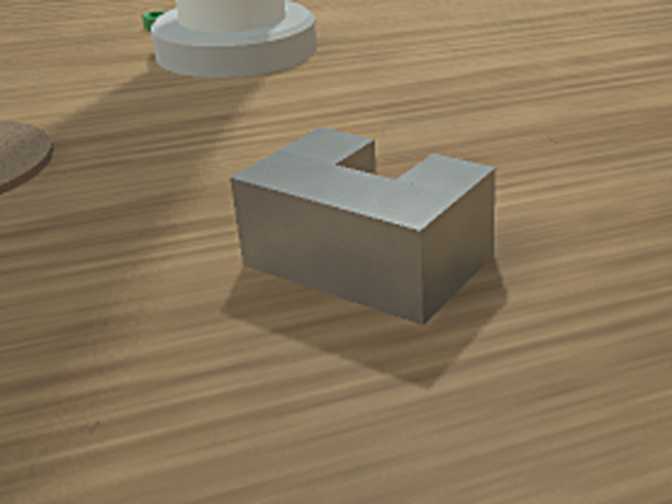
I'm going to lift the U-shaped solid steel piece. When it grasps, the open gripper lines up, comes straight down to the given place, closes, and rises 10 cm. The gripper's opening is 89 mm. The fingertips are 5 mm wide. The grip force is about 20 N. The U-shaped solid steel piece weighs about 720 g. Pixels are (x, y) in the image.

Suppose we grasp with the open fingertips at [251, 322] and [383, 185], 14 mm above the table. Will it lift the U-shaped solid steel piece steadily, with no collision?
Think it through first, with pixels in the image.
Way in: clear.
The fingers overlap it by 20 mm from their tips.
Width at the pads: 45 mm
Once gripped, the pads press on it head-on.
Weight: about 720 g
Center of mass: [363, 220], 9 mm horizontally from the middle of where it's gripped
The pads can hold that.
Answer: Yes.
